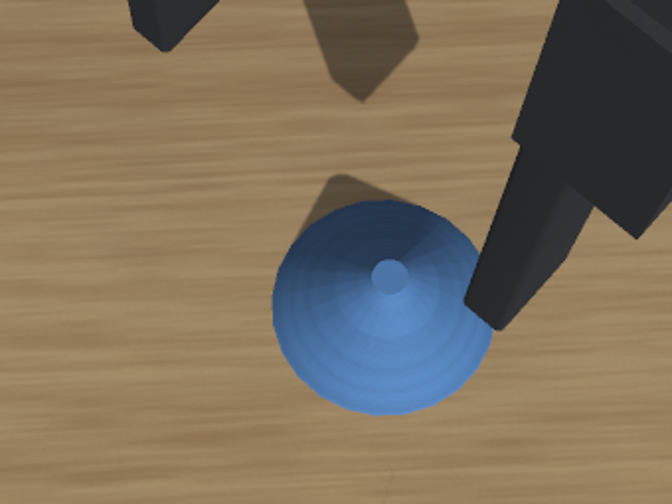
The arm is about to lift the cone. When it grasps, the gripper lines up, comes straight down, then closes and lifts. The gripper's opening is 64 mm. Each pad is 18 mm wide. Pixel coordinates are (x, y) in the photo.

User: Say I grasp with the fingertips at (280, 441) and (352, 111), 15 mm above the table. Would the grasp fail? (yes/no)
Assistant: yes
